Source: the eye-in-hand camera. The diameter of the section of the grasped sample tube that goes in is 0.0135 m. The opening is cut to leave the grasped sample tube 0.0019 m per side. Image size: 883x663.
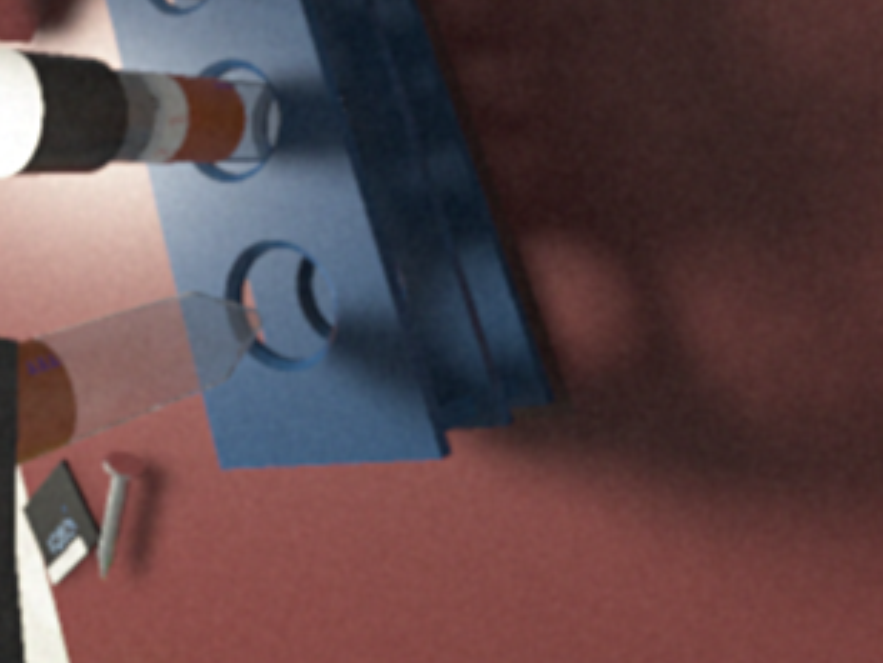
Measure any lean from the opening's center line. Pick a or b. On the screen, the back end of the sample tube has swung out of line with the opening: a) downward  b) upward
a
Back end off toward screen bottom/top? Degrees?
Toward screen bottom, 5°
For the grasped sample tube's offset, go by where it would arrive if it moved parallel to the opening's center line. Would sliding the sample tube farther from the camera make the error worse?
Yes
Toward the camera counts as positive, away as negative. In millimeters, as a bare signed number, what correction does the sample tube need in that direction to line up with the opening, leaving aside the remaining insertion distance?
2
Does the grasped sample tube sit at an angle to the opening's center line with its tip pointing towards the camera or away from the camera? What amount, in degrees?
towards, 4 degrees
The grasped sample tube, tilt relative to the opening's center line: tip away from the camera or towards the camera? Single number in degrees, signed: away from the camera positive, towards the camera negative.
-4
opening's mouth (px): (277, 305)
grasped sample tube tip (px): (254, 319)
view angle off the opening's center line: 35 degrees
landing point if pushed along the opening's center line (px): (267, 316)
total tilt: 6 degrees
